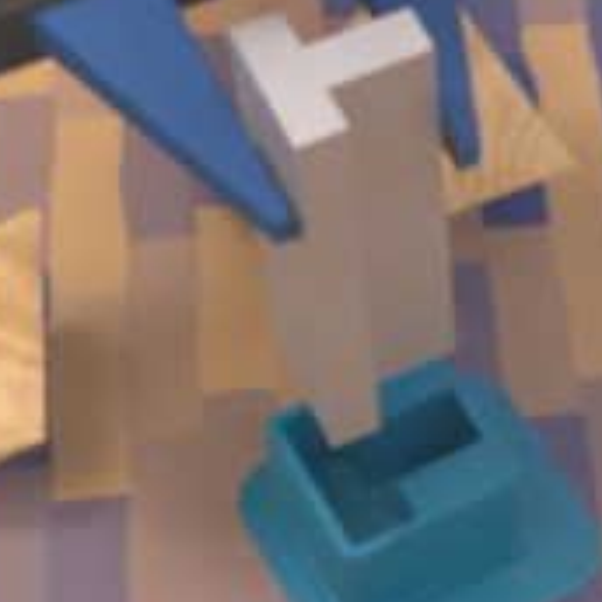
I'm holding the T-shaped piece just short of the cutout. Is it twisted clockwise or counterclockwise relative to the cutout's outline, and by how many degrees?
Clockwise, 3 degrees.
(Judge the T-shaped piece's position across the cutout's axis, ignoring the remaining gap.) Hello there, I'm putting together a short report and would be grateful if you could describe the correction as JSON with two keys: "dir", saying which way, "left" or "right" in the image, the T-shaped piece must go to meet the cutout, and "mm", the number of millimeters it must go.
{"dir": "right", "mm": 2.7}
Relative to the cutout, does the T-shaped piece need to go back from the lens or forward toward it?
Forward toward the lens, 1.6 mm.
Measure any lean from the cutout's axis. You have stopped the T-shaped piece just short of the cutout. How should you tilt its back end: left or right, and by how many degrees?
Right, 2°
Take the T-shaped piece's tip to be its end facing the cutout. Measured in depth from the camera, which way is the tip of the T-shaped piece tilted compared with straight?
Away from the camera
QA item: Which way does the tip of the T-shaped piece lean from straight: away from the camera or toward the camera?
The tip leans 2° away from the camera.
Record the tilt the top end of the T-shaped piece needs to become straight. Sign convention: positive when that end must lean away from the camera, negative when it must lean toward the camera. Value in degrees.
2°
